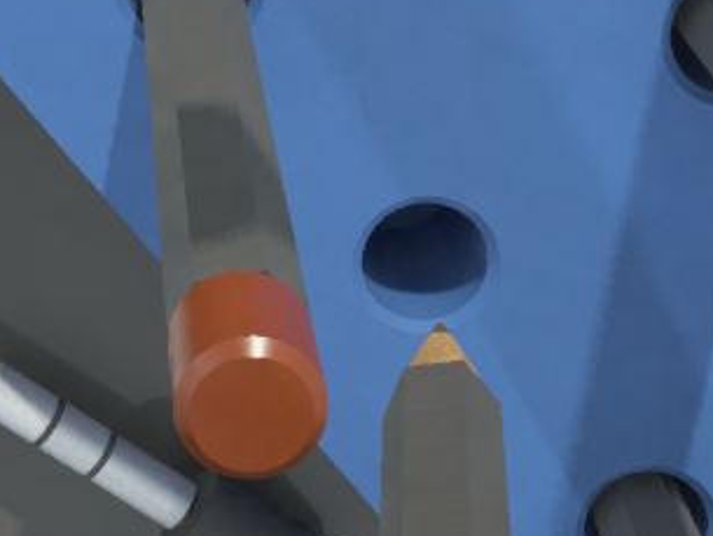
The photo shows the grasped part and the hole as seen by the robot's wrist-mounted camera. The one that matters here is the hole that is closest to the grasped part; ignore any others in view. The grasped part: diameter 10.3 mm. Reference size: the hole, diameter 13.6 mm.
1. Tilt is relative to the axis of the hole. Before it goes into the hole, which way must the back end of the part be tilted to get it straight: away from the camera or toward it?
The back end must be tilted 3° away from the camera.
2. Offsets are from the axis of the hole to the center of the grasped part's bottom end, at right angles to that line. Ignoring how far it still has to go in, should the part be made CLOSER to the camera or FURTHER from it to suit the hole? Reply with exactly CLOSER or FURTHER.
FURTHER
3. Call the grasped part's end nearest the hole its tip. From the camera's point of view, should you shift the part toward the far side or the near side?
The far side
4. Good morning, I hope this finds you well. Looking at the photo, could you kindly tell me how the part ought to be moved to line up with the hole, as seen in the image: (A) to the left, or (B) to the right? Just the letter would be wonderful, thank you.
B
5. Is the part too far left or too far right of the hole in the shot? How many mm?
Left, 0.6 mm
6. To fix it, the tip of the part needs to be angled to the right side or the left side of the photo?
It needs to be angled to the left side.
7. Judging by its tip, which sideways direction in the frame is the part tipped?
Right
